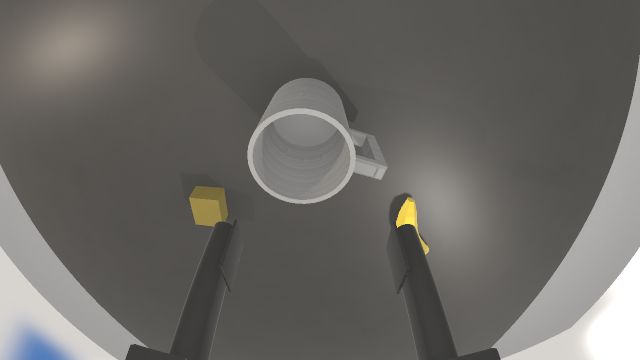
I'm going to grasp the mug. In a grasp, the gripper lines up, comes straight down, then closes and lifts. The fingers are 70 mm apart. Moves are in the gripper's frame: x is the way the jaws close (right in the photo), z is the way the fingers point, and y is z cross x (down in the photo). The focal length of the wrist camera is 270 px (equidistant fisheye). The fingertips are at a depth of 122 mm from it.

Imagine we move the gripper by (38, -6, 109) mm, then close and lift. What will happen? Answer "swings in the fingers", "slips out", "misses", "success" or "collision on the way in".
success

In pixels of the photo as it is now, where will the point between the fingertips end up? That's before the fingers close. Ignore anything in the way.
(363, 131)

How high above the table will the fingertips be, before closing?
44 mm

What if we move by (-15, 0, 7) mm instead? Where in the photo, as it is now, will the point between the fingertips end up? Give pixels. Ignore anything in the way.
(283, 224)

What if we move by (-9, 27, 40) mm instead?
(301, 221)
